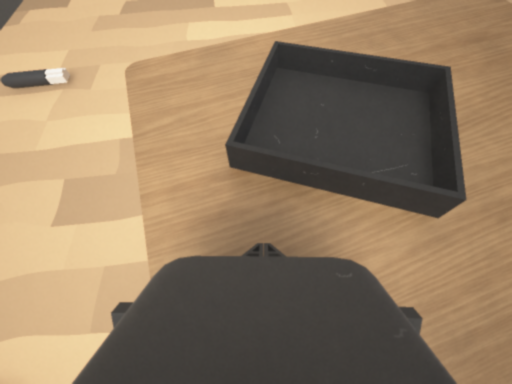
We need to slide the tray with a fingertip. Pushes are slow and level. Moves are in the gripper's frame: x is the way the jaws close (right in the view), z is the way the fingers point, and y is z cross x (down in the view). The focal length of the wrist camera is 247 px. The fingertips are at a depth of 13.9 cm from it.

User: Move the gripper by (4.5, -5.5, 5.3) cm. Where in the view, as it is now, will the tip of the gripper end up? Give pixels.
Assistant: (327, 141)

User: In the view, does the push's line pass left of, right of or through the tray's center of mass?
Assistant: Through it

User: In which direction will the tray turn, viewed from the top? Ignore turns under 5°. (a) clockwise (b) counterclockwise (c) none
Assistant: c
